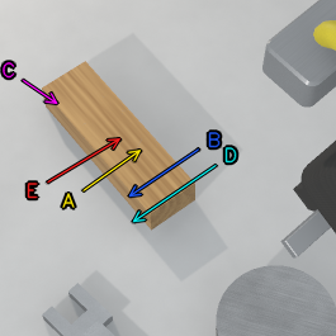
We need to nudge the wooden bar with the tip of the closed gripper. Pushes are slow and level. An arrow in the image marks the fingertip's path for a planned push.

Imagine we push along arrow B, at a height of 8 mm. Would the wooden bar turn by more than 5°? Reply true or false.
true
